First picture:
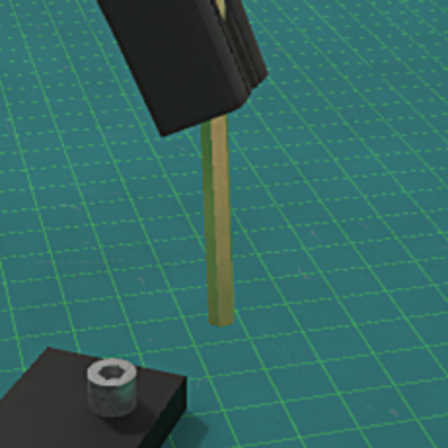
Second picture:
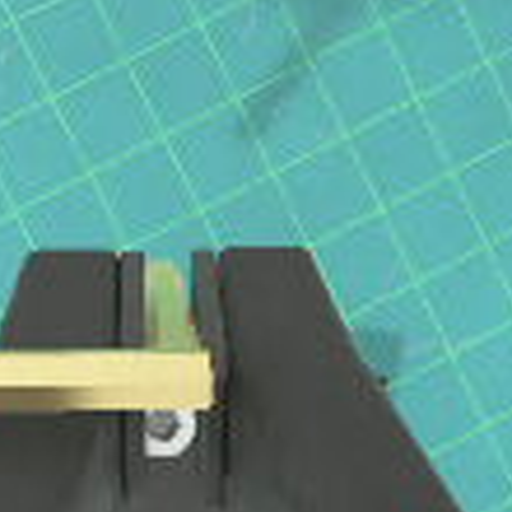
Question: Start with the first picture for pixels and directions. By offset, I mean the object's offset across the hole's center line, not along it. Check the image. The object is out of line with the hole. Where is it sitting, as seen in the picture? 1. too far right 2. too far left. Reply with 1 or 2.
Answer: 1
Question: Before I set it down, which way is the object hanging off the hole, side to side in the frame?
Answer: Right
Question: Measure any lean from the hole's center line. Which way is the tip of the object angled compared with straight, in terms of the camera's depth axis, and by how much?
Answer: Toward the camera, 10°
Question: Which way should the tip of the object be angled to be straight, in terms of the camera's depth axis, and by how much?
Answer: Away from the camera, 10°
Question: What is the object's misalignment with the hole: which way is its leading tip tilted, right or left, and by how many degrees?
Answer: Right, 2 degrees
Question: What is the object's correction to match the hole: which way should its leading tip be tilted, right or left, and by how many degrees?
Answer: Left, 2 degrees
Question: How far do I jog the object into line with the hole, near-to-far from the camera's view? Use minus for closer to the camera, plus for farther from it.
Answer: +3.1 mm
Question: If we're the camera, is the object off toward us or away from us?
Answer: toward us
